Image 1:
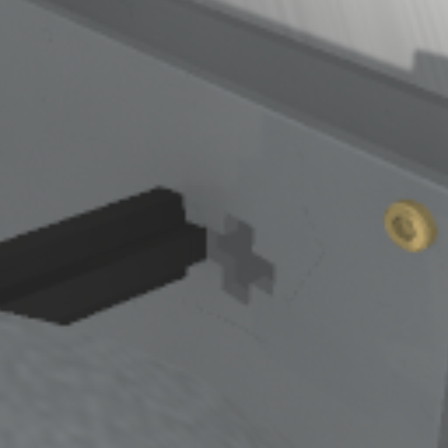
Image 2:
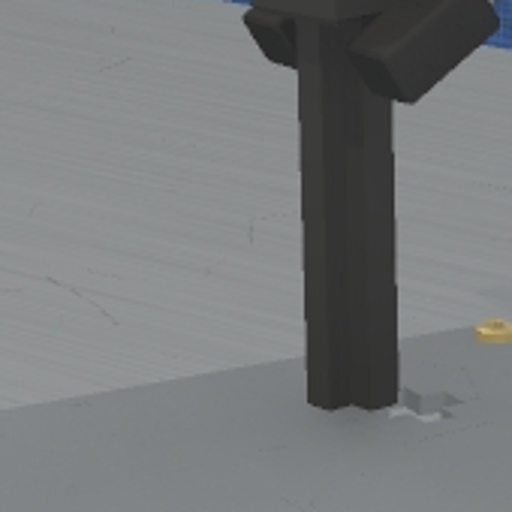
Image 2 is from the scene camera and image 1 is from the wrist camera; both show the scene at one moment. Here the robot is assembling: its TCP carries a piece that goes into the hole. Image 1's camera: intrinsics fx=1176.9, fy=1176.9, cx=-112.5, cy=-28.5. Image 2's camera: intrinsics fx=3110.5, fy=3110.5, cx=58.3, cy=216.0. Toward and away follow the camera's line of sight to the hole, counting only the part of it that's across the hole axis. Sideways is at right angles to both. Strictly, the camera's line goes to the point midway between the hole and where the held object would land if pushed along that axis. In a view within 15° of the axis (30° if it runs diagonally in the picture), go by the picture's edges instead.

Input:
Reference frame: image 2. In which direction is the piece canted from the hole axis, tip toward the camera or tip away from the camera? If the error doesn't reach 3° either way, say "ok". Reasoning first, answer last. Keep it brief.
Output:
If it were straight, the piece would be seen about 70° from end-on
It's seen about 72° from end-on
Its rear end leans 72 - 70 = 2° away from the camera, so its tip points toward the camera
So: ok

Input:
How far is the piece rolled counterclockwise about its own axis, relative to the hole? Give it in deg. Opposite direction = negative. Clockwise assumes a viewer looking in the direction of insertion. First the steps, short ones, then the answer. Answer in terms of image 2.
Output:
Across its tip, its midline runs from [318, 408] to [387, 388]
Matched to the hole, that would run from [314, 406] to [392, 390]
So it's rolled about 10° counterclockwise
So: 10

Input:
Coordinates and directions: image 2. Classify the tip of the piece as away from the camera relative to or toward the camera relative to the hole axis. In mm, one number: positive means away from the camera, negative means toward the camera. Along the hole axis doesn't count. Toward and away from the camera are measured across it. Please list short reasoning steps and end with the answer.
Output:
Image 2: tip at [353, 398], hole at [415, 404]
Image 1: tip at [175, 230], hole at [237, 259]
Let g be the gap along the axis, d the offset away from image 2's camera, and s the offset to the right in image 2
s ≈ -7.7 mm
In image 2 it looks 0.5 mm out along the axis: 0.94 g + 0.35 d = 0.5
In image 1 it looks 5.2 mm out along the axis: 0.77 g - 0.62 d - 0.13 s = 5.2
Solving: g = 2.1 mm, d = -4.2 mm
So: -4.2

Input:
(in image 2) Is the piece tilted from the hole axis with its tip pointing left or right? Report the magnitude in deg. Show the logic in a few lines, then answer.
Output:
Tip at [353, 398]
50 mm back along its center line: [343, 2]
If it were straight, that would be at [362, 6]
The difference has a component of 19.5 px left
At about 8.37 px/mm, that's 19.5 / 8.37 = 2.3 mm
Its rear end leans asin(2.3 / 50) = 3° that way, so its tip points right
So: Right, 3°
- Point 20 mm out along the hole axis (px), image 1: [120, 317]
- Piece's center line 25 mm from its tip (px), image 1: [25, 286]
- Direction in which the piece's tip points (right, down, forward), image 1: [0.85, -0.16, 0.50]
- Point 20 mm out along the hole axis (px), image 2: [419, 252]
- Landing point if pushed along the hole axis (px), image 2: [353, 414]
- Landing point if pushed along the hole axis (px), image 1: [186, 225]
